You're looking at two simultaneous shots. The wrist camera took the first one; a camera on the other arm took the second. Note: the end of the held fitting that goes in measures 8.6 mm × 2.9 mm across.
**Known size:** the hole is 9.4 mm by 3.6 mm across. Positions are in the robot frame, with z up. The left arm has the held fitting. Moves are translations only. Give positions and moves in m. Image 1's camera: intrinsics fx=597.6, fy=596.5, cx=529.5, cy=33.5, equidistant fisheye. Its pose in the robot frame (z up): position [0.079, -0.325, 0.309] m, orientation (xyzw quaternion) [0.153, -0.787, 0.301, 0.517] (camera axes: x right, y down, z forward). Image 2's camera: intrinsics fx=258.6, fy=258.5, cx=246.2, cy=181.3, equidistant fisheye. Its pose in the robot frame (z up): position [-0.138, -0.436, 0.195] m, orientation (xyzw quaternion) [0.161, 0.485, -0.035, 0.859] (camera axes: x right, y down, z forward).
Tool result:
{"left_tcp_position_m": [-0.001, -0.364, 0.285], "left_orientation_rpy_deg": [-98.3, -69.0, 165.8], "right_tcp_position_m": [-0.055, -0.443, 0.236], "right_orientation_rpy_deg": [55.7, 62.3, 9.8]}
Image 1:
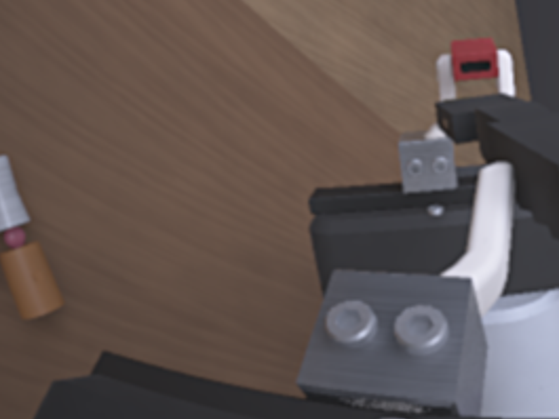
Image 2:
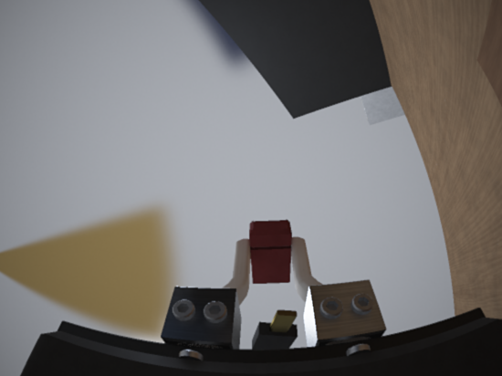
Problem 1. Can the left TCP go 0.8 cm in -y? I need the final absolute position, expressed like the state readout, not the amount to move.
[-0.001, -0.372, 0.285]
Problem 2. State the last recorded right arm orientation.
[55.7, 62.3, 9.8]
